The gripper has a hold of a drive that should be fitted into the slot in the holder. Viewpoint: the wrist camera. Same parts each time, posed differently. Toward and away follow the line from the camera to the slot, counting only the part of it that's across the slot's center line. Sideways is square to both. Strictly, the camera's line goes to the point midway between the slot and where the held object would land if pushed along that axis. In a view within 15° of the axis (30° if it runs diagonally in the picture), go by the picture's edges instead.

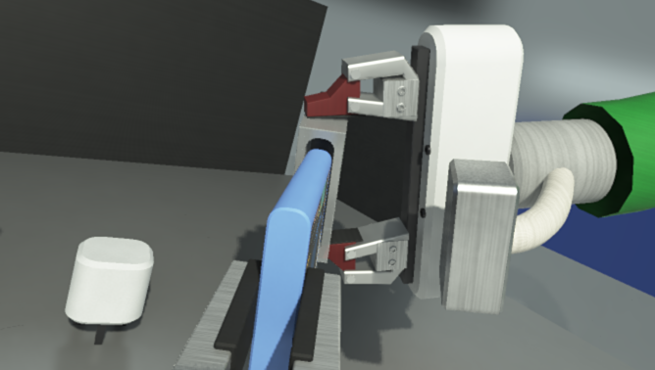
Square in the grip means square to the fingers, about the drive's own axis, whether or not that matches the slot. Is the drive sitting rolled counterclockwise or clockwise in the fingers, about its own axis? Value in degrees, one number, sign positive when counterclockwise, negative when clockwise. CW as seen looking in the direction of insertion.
0

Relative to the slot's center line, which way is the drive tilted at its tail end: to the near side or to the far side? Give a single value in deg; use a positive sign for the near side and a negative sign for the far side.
8

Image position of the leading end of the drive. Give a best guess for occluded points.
(311, 211)

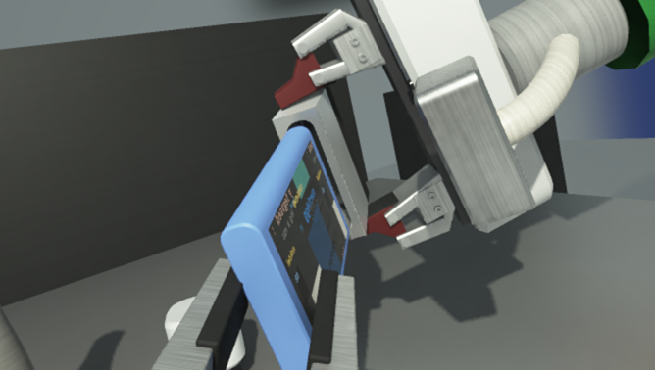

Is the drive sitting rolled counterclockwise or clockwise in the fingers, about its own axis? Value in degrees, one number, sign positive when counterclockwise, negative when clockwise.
28

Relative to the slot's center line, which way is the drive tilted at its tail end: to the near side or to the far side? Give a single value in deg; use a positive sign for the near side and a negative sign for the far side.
0

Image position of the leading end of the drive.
(318, 185)

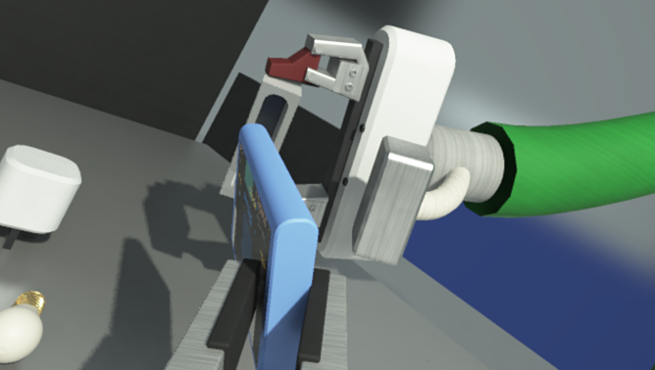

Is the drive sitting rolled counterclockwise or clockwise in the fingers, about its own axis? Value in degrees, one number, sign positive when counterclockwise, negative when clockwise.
0

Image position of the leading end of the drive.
(248, 186)

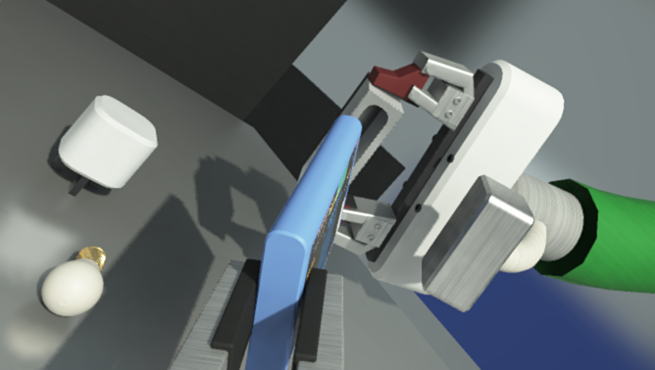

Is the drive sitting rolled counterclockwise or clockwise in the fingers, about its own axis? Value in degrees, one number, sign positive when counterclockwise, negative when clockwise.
-3

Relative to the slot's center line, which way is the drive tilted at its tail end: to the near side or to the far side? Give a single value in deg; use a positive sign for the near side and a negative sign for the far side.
-6

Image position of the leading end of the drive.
(337, 175)

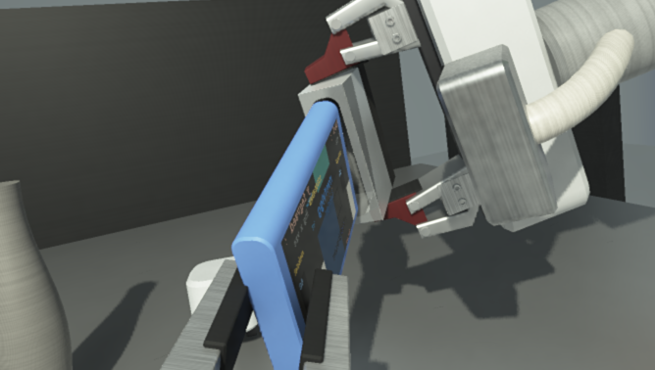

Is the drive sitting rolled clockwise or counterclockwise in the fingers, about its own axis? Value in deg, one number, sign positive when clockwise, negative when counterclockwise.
-18

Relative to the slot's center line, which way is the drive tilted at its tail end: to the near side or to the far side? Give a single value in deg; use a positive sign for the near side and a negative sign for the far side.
-6

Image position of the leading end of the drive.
(335, 161)
